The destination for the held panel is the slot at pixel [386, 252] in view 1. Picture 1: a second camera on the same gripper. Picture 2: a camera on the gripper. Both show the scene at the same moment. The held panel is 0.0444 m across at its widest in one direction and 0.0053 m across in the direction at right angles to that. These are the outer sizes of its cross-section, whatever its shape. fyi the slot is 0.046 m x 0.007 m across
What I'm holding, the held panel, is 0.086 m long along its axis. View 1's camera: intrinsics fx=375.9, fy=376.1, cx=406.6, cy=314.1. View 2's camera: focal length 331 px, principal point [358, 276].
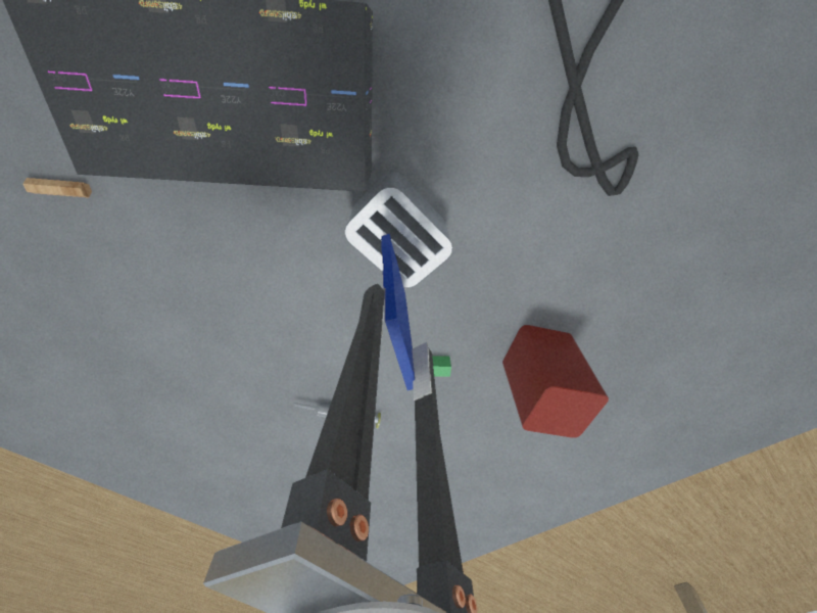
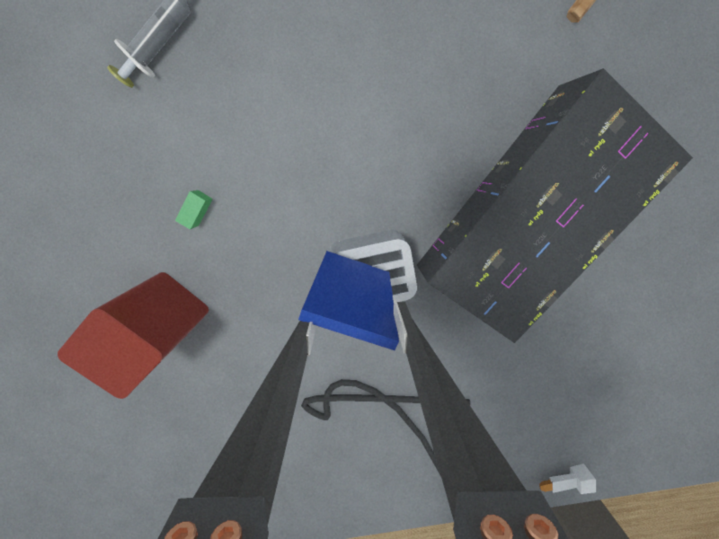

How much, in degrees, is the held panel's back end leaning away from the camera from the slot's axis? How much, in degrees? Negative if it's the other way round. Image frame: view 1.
+0.7
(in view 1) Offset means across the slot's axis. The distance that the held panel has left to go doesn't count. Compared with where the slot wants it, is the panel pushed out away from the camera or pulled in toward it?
Pushed out
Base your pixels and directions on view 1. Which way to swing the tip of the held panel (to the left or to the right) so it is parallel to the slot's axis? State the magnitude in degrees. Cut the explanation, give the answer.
4.0° right
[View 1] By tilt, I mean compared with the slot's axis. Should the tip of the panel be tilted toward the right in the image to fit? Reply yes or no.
yes
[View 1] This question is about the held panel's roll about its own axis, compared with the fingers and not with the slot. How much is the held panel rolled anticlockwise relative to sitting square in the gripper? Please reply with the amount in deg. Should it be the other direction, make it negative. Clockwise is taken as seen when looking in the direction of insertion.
-19.6
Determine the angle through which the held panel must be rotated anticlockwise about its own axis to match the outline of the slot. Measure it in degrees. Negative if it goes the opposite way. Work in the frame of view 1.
+31.8
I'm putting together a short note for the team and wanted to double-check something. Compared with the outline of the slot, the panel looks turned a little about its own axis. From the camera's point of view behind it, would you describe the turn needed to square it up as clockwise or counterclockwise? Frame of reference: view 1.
Counterclockwise
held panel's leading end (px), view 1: [393, 265]
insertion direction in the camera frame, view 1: [-0.01, -0.58, 0.82]
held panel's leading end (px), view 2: [356, 264]
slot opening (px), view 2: [368, 261]
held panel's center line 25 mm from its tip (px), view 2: [355, 278]
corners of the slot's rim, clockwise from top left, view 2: [334, 264], [400, 249], [402, 259], [337, 273]
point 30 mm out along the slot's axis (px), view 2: [371, 275]
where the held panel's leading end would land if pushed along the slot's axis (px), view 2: [356, 262]
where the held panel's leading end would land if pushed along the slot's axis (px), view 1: [394, 262]
